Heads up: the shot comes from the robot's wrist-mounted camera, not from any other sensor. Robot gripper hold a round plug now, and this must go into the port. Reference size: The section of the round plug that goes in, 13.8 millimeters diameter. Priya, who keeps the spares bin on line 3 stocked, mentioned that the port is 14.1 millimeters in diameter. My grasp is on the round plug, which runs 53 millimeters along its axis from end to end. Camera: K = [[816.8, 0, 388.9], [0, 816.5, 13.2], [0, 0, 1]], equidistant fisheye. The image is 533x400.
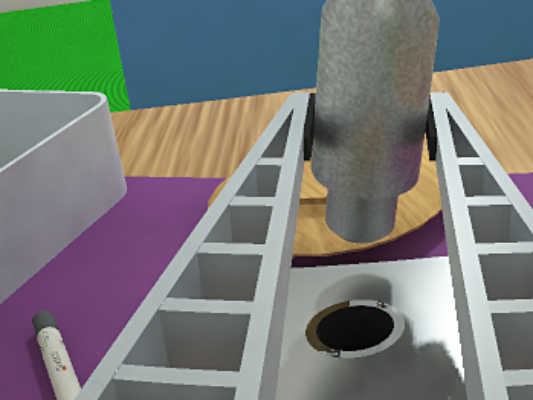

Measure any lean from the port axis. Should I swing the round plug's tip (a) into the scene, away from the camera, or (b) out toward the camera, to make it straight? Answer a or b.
b

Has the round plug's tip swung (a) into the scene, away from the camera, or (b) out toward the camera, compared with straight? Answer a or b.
a

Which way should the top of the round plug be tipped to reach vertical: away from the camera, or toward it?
away

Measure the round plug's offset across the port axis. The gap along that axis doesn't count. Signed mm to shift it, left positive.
3 mm

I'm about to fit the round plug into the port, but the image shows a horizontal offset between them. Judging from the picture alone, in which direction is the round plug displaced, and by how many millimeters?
Right, 3 mm.

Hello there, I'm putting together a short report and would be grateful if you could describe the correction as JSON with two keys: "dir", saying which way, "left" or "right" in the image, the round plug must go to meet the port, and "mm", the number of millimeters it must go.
{"dir": "left", "mm": 3}

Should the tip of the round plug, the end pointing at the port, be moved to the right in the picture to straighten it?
Yes

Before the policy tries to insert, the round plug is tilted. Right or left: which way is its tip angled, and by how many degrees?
Left, 11 degrees

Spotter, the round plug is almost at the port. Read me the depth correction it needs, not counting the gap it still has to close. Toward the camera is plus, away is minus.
+23 mm

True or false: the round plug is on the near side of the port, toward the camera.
False
